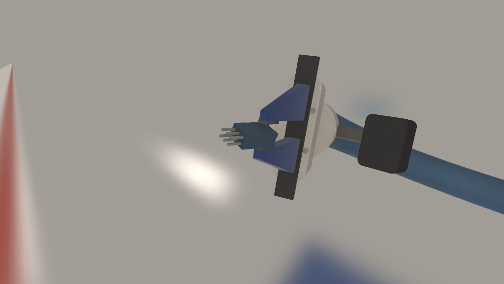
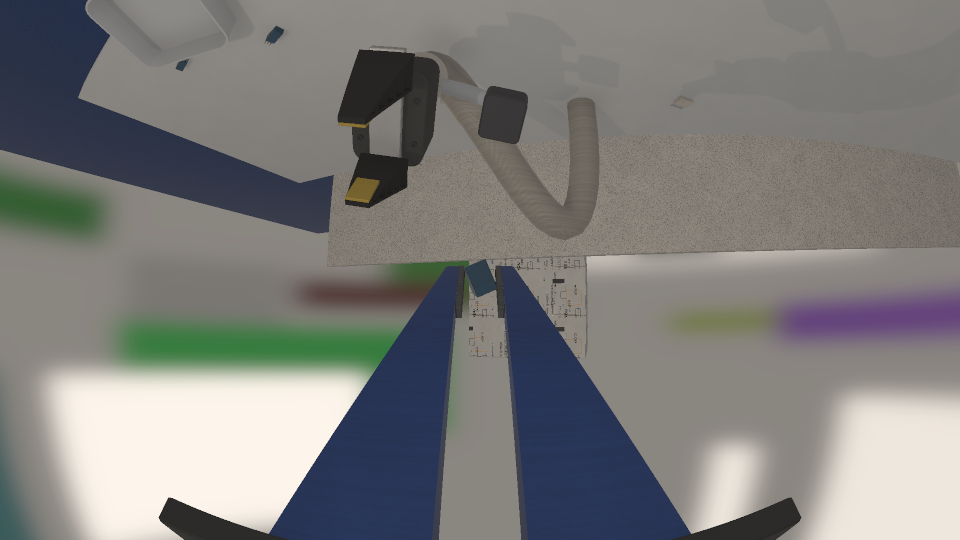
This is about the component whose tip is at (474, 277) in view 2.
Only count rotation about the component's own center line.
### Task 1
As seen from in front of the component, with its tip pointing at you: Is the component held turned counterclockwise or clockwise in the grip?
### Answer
Clockwise
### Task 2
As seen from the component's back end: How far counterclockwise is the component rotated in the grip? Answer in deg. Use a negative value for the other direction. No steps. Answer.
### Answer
23
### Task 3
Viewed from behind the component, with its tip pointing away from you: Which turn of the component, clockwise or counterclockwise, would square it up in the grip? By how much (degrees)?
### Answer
23 degrees clockwise
